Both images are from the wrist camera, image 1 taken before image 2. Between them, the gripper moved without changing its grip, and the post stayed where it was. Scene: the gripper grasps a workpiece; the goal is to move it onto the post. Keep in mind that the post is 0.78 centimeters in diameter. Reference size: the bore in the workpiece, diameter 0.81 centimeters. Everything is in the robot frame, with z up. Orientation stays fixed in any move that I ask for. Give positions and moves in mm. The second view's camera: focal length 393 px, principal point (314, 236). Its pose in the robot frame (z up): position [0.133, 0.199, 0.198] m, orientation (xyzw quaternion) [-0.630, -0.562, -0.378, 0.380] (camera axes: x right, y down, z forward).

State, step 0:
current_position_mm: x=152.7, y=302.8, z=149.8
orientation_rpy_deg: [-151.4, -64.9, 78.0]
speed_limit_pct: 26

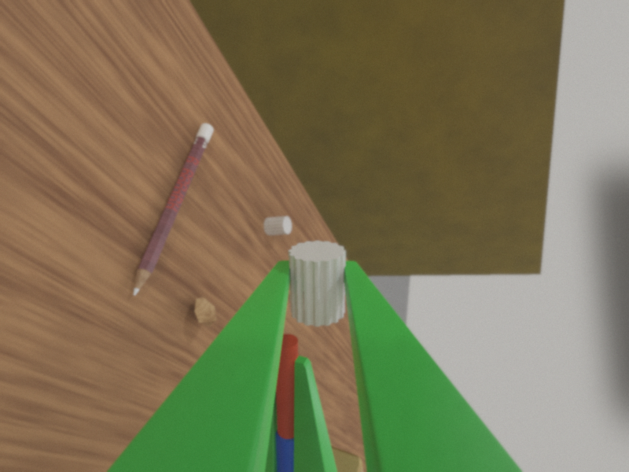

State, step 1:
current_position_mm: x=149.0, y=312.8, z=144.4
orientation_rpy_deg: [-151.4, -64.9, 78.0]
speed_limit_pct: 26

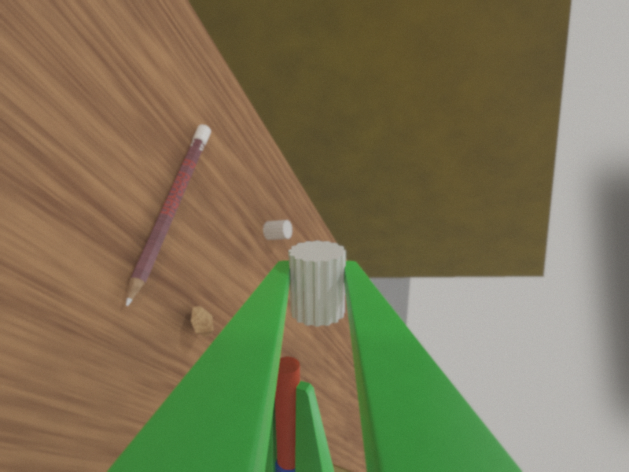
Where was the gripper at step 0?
x=152.7, y=302.8, z=149.8

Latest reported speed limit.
26%

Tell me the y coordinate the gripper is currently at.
312.8

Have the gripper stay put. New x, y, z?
x=149.0, y=312.8, z=144.4
